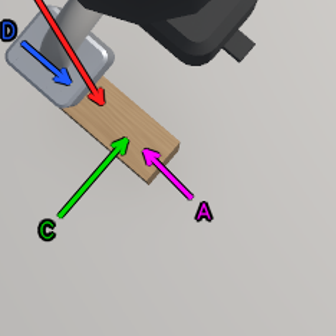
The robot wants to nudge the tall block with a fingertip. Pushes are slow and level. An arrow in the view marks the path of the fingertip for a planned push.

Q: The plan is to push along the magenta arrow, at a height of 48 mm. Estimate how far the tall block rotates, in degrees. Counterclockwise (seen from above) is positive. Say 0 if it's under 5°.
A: 0
